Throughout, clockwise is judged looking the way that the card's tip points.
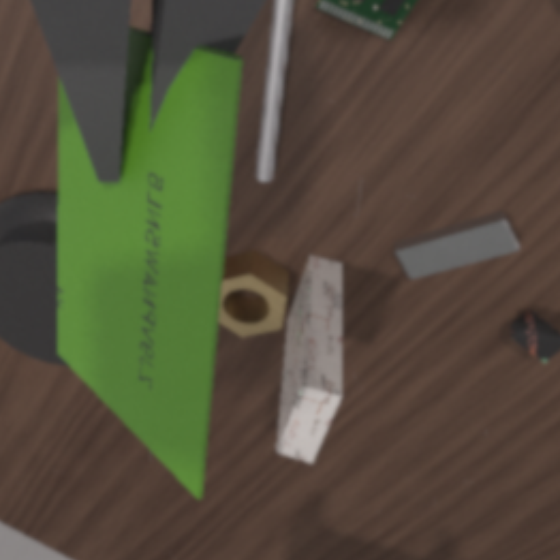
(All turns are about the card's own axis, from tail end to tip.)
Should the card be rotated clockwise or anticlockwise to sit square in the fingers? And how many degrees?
clockwise, 31°

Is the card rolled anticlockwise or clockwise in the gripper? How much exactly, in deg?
anticlockwise, 31°
